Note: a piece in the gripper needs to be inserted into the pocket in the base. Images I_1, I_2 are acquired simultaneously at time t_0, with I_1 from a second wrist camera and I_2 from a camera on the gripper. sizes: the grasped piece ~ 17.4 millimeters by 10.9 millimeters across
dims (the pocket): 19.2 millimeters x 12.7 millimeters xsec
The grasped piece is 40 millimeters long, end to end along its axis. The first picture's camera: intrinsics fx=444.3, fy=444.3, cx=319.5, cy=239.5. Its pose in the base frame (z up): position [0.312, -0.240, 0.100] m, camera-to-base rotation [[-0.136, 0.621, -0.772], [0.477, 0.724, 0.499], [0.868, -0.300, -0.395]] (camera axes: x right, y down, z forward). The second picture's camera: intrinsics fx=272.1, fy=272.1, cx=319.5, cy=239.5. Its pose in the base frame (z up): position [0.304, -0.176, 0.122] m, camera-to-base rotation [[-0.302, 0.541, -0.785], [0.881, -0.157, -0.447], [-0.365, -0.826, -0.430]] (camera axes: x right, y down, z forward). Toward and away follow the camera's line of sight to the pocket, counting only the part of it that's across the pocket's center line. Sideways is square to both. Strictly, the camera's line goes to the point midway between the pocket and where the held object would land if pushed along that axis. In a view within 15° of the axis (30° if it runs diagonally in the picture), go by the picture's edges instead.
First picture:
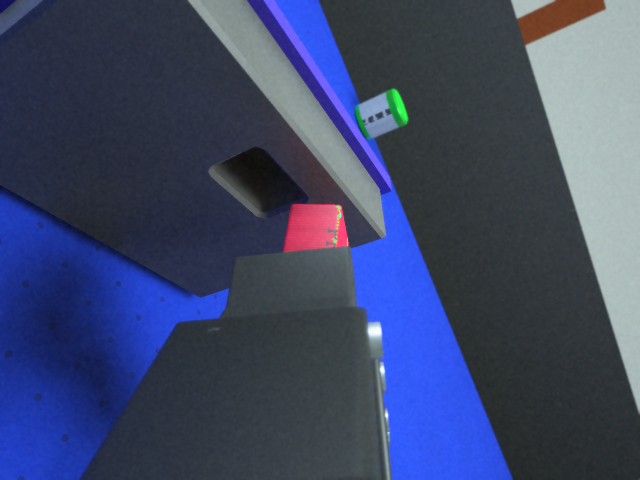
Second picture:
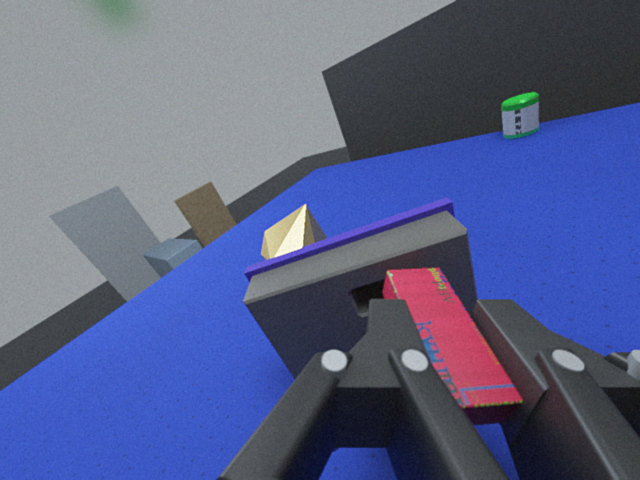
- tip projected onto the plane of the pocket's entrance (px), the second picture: (404, 268)
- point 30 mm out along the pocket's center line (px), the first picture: (252, 306)
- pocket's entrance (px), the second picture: (379, 296)
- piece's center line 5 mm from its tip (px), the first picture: (319, 244)
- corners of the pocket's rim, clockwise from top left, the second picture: (350, 291), (400, 276), (408, 301), (360, 315)
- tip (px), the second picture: (410, 280)
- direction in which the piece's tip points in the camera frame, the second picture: [-0.08, -0.59, 0.80]
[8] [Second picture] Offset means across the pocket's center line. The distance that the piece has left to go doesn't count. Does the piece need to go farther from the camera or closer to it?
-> Farther from the camera, by 9 mm.
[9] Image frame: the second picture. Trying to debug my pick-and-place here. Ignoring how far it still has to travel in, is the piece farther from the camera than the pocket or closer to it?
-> Closer
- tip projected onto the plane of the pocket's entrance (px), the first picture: (320, 200)
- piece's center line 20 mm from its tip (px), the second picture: (435, 333)
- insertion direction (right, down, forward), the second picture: [0.00, -0.46, 0.89]
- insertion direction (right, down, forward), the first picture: [-0.03, -0.82, 0.57]
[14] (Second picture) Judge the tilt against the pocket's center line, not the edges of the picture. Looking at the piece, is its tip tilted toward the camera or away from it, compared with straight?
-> toward
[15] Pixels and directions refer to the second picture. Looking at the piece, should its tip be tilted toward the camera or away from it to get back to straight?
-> away
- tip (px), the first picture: (321, 225)
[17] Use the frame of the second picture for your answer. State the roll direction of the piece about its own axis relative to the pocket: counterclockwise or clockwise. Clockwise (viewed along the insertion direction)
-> clockwise
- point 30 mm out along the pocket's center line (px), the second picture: (400, 366)
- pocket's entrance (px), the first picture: (260, 186)
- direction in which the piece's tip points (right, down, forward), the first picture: [0.12, -0.87, 0.48]
